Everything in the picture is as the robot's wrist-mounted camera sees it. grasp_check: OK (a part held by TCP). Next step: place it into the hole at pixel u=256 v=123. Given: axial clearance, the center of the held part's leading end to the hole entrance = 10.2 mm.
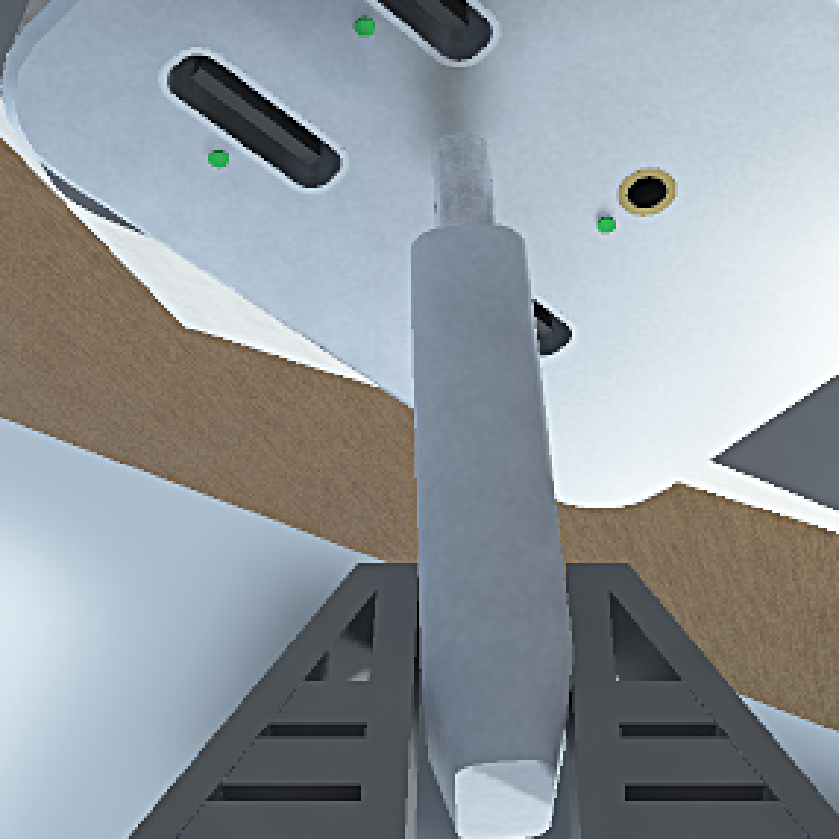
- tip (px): [461, 205]
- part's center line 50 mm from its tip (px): [501, 766]
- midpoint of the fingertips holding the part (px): [492, 598]
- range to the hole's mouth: 13.1 cm
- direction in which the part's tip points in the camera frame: [-0.07, -0.67, 0.74]
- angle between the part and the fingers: 6°
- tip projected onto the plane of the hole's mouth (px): [455, 142]
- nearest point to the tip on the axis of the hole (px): [249, 186]

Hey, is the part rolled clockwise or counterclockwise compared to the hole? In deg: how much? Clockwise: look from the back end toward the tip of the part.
clockwise, 43°

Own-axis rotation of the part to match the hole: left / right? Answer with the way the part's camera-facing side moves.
left

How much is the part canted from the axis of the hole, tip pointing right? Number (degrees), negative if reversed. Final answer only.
0

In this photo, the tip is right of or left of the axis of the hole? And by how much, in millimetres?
right, 19.7 mm

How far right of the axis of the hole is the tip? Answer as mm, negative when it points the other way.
+19.7

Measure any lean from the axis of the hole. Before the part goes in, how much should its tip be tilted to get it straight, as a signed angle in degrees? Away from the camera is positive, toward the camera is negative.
+9°

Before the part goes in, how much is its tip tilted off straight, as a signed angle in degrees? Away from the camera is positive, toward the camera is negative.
-9°

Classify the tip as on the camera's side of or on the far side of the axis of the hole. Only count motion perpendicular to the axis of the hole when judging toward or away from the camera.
far side

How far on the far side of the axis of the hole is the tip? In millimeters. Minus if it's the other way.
+2.2
